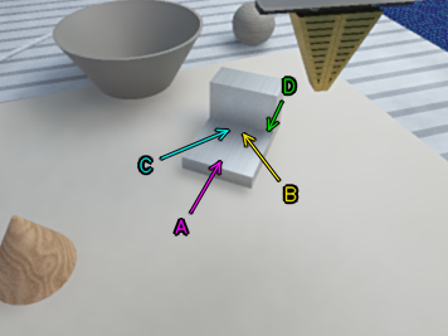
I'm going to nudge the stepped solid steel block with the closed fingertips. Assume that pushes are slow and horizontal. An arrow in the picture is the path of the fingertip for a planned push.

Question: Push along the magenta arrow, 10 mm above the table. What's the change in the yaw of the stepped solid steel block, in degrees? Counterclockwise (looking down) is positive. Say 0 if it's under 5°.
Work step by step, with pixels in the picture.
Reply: The push goes from (190, 212) to (219, 162).
In the picture, it goes mostly up.
The center of mass is at (240, 119). Projected to the push's height, it's at (240, 126).
The push's line passes through the center of mass.
Pushing up, through the center of mass, slides it with almost no turn.
Answer: 0
